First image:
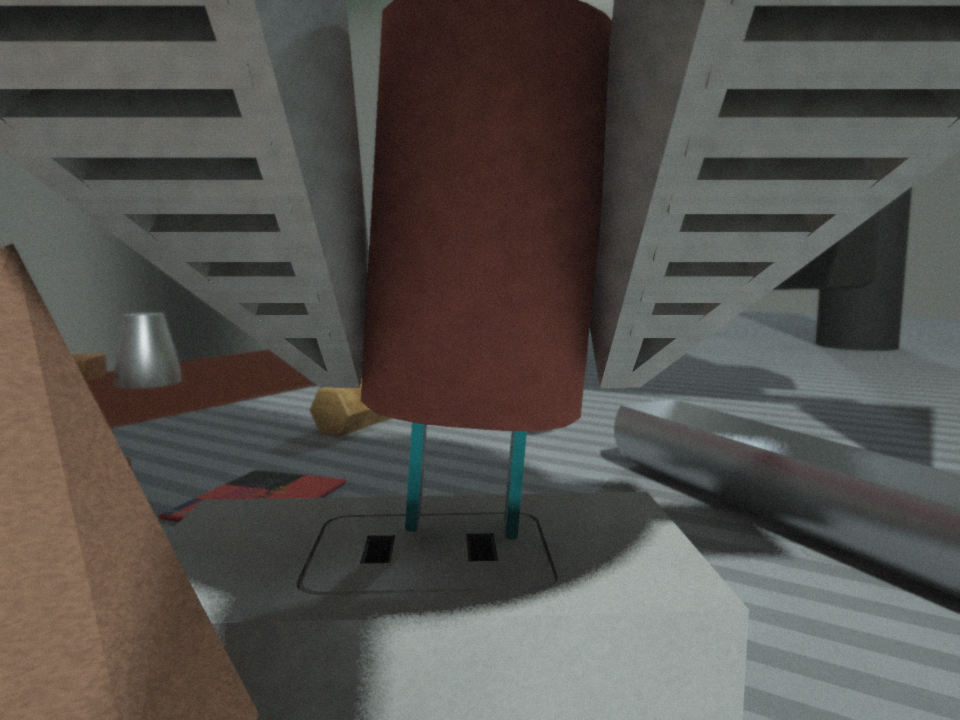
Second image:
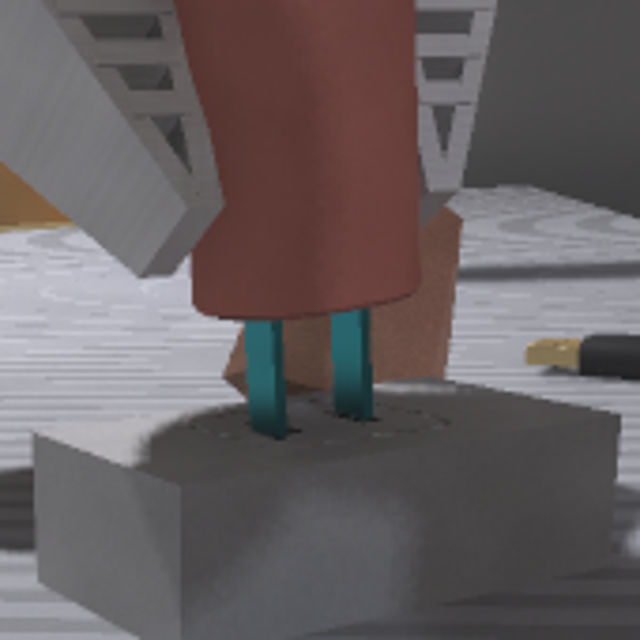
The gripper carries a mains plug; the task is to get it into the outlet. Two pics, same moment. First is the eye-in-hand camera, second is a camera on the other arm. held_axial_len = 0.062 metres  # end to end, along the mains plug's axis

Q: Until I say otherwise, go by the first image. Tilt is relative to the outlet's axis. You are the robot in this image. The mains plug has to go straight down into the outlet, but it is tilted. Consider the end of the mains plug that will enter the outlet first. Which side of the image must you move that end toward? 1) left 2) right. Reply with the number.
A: 2
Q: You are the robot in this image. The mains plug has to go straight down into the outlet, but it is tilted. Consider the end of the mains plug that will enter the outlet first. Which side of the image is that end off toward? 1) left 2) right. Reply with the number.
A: 1
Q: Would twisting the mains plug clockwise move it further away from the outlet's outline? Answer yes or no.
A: Yes
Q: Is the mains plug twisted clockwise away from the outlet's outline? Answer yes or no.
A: Yes
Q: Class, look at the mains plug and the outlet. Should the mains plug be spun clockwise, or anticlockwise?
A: anticlockwise
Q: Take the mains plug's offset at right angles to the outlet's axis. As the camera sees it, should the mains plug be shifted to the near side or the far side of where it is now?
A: the near side
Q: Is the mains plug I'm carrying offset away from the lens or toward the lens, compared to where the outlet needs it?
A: It's offset away from the lens.
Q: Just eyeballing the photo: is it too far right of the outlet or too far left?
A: It's too far right.
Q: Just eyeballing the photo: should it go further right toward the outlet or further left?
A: It should go further left.
